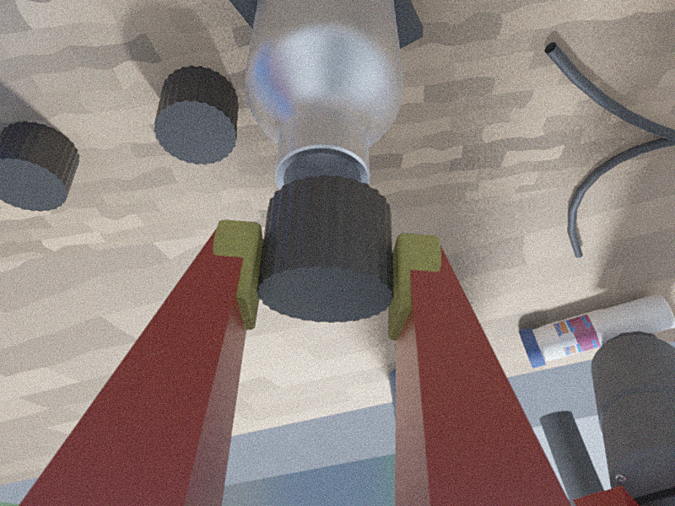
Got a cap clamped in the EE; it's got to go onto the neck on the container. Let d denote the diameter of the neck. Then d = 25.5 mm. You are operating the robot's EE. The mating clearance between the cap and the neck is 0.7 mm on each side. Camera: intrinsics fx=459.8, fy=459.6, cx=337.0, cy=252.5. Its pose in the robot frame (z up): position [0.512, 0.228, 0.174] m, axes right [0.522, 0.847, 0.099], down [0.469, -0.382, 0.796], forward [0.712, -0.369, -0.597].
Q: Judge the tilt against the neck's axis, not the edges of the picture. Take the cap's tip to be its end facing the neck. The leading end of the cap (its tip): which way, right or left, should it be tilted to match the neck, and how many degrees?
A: Left, 2°
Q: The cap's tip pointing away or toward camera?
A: toward
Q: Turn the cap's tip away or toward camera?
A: away
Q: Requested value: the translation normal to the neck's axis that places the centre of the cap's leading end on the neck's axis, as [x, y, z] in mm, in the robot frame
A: [-0.8, -1.8, -0.2]
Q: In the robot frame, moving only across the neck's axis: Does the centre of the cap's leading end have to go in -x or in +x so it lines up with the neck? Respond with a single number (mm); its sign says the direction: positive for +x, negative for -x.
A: -0.8
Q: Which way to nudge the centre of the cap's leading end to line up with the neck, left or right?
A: left
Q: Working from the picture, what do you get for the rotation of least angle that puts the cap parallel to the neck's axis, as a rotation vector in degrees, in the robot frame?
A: [-4, -2, 0]
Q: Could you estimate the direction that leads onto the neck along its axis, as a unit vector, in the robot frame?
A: [0.00, 0.12, -0.99]
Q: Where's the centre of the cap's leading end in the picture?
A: (329, 214)
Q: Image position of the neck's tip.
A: (322, 181)
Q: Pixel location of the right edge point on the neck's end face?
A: (367, 182)
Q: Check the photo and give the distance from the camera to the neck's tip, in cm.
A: 12.5 cm
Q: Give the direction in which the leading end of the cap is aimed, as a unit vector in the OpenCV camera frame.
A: [0.03, -0.87, 0.49]
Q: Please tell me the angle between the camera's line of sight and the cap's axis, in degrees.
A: 56 degrees
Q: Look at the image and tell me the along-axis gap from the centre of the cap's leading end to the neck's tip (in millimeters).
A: 11.3 mm
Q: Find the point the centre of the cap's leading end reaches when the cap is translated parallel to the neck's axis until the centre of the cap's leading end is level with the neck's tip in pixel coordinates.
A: (329, 180)
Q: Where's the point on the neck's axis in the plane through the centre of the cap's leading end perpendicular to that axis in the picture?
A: (321, 214)
